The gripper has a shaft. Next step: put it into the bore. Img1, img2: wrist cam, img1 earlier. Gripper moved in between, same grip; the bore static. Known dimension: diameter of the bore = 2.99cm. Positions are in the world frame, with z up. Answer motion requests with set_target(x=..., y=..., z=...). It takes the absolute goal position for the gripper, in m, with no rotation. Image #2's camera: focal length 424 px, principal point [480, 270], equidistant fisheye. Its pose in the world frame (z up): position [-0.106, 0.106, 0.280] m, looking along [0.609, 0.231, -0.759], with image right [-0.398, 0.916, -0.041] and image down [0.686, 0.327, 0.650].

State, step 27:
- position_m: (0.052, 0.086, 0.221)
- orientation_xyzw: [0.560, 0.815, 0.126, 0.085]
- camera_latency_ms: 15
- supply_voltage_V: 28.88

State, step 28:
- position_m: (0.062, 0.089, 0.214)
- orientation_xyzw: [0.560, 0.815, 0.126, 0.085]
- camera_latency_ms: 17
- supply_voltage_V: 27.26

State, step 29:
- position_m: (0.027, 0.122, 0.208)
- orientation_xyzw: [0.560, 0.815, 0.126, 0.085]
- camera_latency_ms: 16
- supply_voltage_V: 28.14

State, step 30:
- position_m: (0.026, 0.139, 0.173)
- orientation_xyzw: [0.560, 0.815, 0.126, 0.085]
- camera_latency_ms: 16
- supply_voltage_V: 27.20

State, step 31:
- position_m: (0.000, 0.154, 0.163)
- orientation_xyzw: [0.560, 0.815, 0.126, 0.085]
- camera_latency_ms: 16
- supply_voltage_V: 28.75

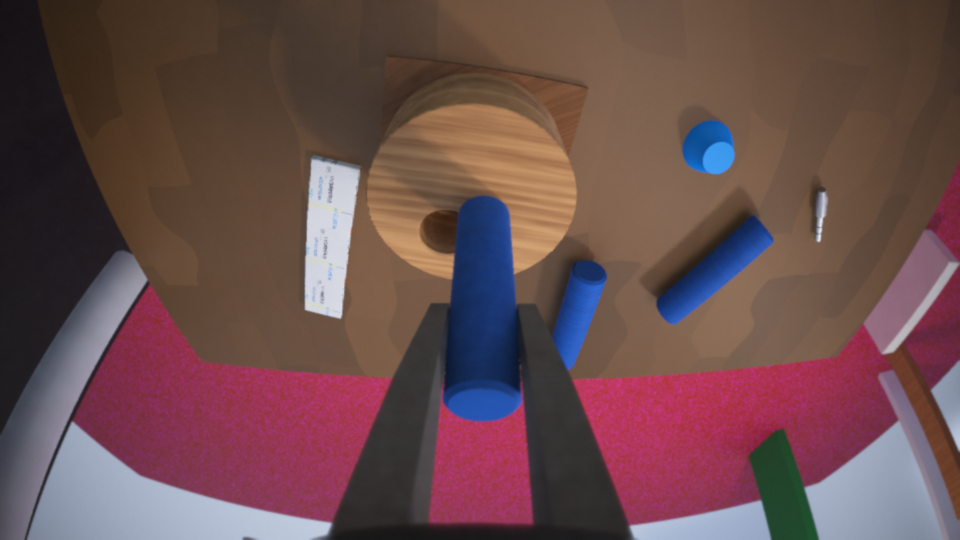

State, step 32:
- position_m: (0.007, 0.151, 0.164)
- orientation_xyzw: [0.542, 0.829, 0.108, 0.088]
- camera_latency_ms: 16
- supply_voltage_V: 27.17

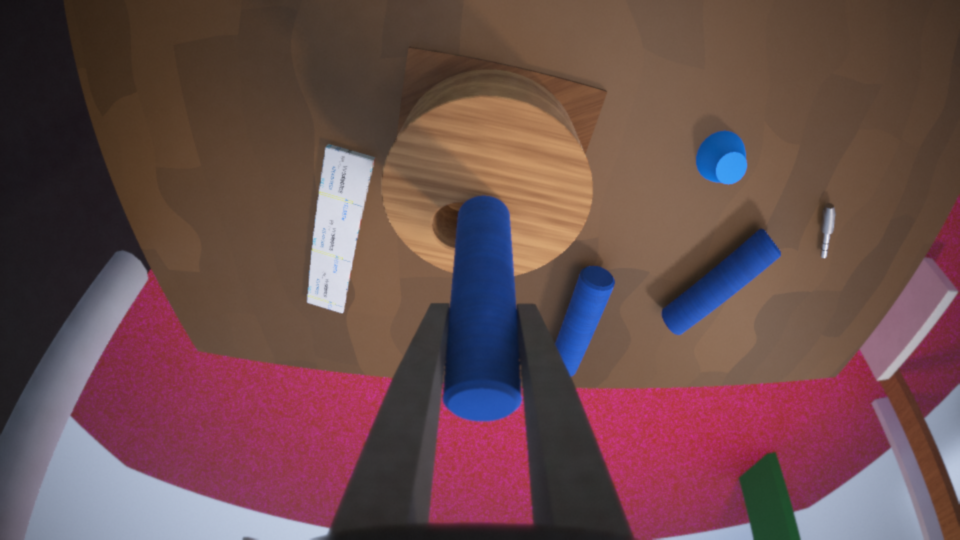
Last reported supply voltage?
27.17 V
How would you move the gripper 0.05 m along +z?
set_target(x=0.007, y=0.151, z=0.214)
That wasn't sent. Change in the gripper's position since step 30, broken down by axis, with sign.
(-0.019, 0.012, -0.009)
